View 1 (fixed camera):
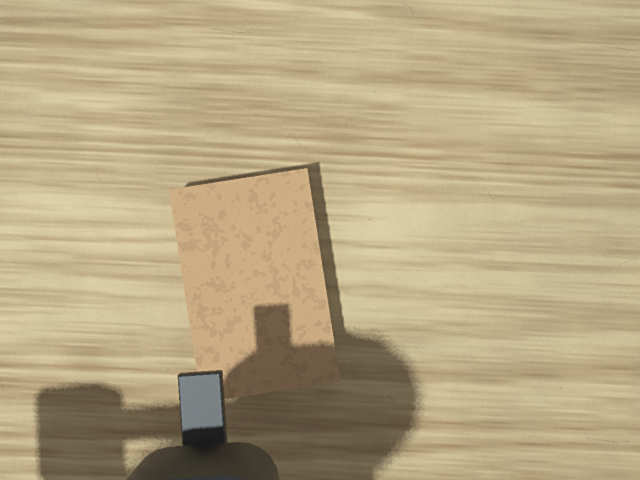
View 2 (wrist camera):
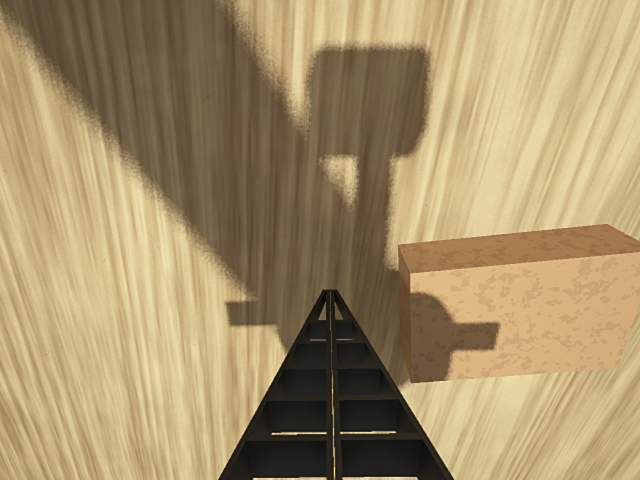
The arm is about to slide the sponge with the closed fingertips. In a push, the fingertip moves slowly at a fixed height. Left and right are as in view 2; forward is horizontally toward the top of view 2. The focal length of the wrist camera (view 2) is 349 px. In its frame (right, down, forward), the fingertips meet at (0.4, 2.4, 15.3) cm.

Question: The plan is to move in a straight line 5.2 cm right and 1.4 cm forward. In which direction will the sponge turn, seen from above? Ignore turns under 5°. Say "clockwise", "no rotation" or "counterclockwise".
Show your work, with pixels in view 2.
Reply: The push goes from (330, 294) to (453, 267).
In view 2, it goes mostly right.
The center of mass is at (506, 305). Projected to the push's height, it's at (511, 311).
The push's line passes above the center of mass.
Pushing right, above the center of mass, turns it clockwise.
Answer: clockwise

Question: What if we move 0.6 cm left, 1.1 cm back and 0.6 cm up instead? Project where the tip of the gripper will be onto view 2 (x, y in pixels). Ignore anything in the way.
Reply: (317, 322)

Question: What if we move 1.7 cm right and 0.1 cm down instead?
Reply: (369, 292)
